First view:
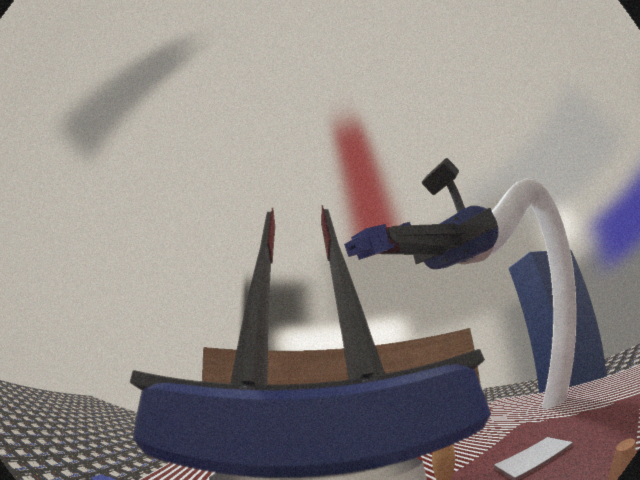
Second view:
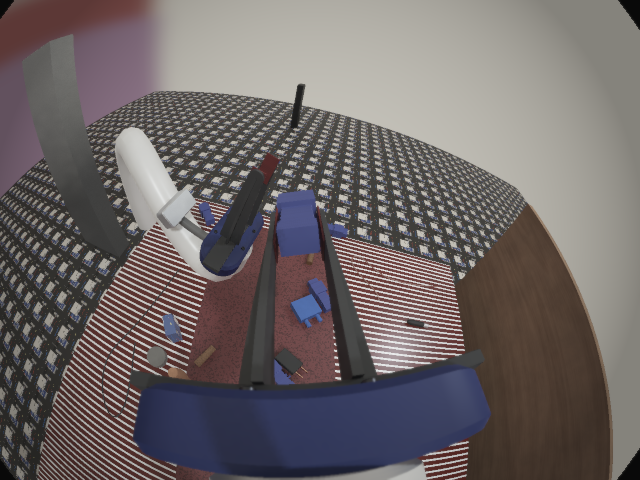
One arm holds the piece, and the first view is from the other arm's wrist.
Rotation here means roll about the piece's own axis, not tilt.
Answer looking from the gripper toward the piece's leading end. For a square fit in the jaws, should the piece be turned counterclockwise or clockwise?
clockwise
